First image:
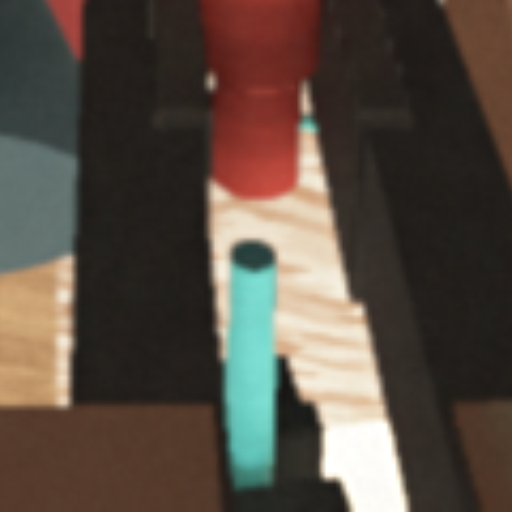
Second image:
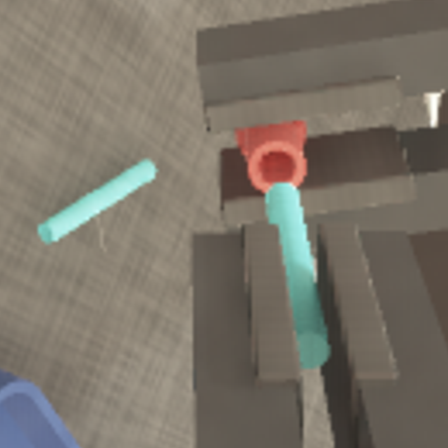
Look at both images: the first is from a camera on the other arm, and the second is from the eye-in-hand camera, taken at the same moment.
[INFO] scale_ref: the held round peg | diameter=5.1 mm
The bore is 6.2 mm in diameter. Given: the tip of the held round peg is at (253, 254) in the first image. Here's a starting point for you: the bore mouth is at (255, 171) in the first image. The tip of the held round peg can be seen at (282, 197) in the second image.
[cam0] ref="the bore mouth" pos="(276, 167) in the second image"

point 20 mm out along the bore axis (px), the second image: (287, 231)
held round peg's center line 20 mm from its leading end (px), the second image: (294, 268)
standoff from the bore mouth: 9.7 mm
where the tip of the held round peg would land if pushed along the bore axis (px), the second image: (276, 167)
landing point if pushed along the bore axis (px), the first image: (255, 171)
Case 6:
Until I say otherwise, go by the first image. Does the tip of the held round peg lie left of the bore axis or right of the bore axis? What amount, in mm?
0.0 mm
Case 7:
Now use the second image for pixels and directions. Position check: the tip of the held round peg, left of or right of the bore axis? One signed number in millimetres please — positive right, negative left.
0.0
